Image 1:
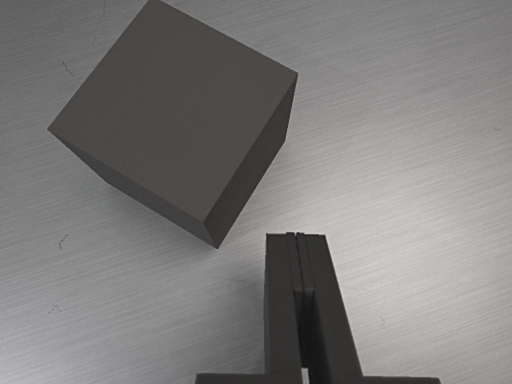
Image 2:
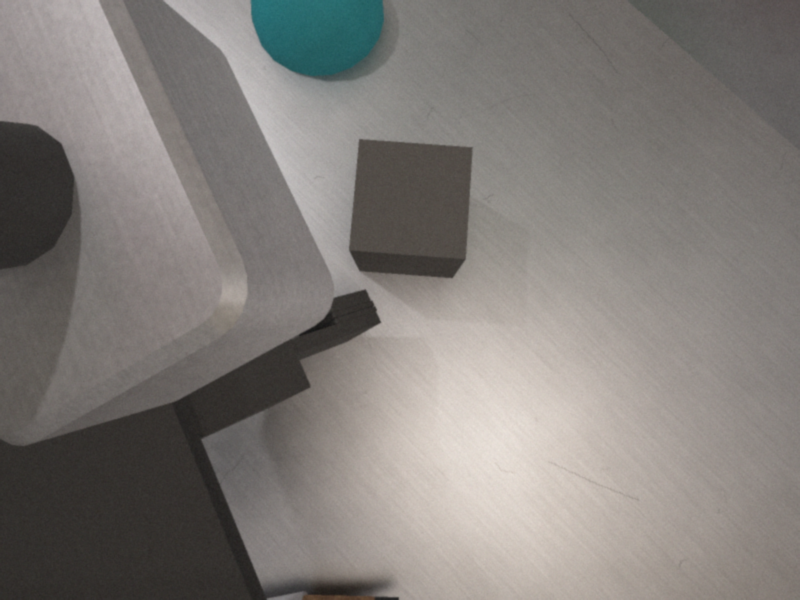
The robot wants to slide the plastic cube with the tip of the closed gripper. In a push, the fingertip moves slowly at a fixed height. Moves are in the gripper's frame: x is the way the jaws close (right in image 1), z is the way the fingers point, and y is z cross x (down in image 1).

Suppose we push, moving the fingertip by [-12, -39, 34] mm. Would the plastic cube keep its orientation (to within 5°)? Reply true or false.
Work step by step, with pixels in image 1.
The push goes from [292, 268] to [247, 80].
In image 1, it goes mostly up.
The center of mass is at [188, 135]. Projected to the push's height, it's at [186, 130].
The push's line passes right of the center of mass.
Pushing up, right of the center of mass, turns it counterclockwise.
Answer: false
